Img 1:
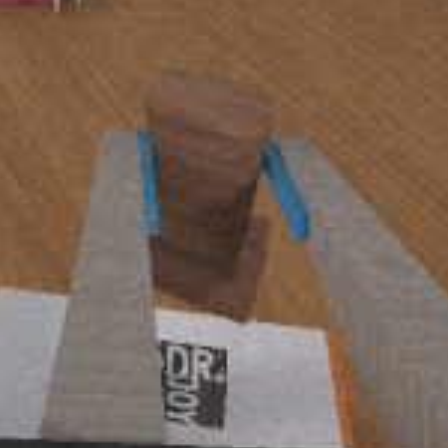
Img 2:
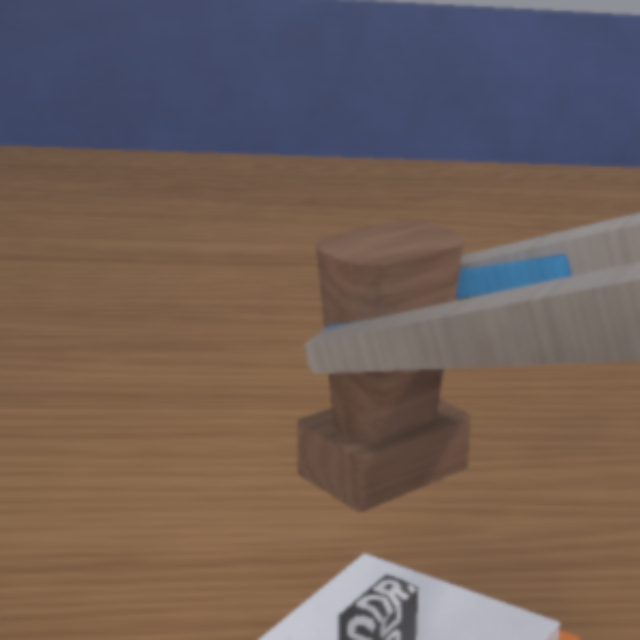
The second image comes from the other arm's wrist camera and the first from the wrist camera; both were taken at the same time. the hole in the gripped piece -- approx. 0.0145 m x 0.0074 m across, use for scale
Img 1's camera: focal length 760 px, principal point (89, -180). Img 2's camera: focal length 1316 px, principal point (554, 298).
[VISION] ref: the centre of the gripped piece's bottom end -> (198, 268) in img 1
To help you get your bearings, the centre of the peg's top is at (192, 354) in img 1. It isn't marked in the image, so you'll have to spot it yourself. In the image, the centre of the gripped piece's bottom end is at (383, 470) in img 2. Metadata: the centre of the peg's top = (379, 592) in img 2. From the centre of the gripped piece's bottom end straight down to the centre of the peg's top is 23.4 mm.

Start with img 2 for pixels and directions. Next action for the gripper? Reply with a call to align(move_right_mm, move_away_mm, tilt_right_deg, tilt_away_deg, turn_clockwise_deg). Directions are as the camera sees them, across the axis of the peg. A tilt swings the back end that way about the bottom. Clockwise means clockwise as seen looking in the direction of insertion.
align(0.0, 0.0, 0, 0, -17)

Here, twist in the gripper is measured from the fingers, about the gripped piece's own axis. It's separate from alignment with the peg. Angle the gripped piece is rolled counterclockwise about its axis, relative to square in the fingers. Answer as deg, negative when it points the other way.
-23
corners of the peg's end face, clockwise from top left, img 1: (167, 342), (218, 350), (218, 366), (166, 359)
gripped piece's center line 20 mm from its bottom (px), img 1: (203, 187)
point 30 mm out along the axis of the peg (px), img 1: (199, 242)
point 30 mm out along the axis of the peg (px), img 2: (385, 435)
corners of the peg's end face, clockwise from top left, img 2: (353, 604), (387, 574), (405, 580), (371, 610)
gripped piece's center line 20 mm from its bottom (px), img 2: (387, 359)
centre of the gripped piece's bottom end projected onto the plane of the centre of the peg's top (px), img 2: (379, 592)
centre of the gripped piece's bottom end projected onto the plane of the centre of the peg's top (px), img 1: (192, 354)

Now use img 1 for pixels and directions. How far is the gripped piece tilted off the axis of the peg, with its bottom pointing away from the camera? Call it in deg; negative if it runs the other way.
0

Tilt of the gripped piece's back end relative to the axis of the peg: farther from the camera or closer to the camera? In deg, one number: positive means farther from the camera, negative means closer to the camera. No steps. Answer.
0
